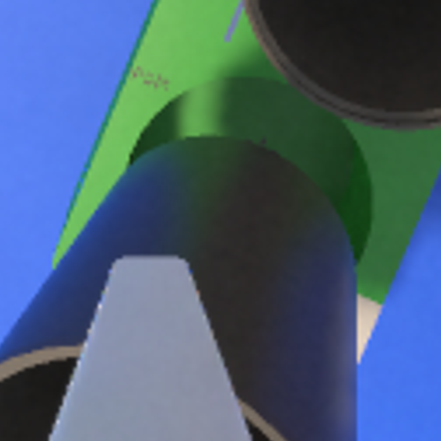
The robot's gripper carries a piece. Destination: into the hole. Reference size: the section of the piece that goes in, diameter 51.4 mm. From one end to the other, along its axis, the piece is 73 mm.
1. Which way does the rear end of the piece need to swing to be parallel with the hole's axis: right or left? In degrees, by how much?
10° right
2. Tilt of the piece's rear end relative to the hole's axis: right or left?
Left
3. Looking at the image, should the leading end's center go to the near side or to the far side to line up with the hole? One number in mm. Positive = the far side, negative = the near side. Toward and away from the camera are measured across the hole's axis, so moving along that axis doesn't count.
0.8
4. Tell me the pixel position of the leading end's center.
(221,267)
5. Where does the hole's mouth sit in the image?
(247,200)
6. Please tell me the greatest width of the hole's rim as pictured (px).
253
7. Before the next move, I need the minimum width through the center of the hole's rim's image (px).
245
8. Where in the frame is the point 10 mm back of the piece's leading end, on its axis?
(212,295)
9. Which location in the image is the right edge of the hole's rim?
(373,196)
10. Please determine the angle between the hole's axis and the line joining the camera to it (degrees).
25
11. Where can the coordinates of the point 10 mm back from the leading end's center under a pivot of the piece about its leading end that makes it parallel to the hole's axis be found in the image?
(222,295)
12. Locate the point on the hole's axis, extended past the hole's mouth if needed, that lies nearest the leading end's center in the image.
(253,270)
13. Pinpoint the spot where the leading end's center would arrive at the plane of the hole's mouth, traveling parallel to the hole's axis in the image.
(219,198)
